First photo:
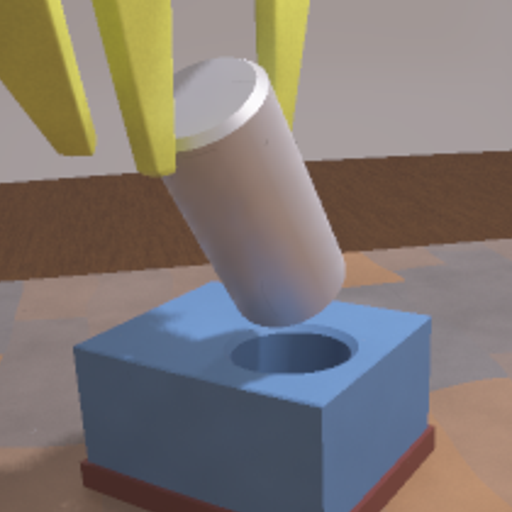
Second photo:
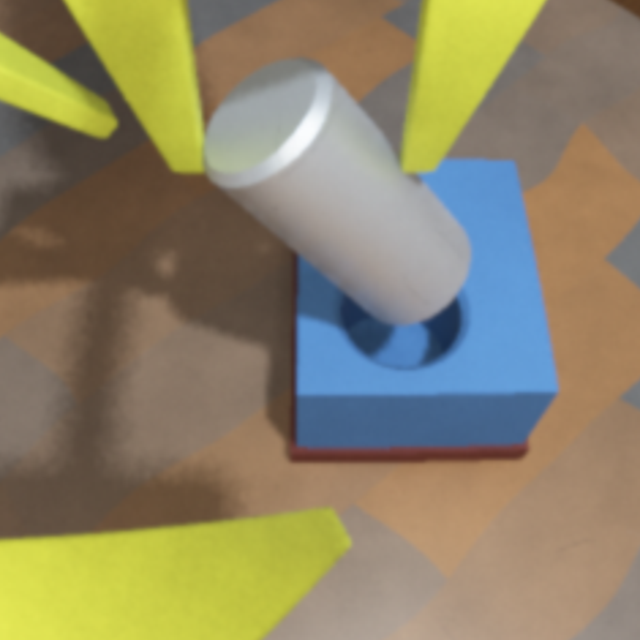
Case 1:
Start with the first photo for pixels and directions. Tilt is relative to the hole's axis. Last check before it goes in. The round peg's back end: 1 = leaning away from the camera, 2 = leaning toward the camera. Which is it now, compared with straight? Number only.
2
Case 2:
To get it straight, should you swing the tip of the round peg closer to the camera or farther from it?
closer
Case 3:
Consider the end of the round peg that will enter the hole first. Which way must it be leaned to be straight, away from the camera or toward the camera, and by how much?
Toward the camera, 31°
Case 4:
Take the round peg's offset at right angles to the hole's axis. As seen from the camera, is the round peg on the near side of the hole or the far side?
far
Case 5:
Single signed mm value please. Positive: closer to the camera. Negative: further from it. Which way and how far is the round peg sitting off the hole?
-2
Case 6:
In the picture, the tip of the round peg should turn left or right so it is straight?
left
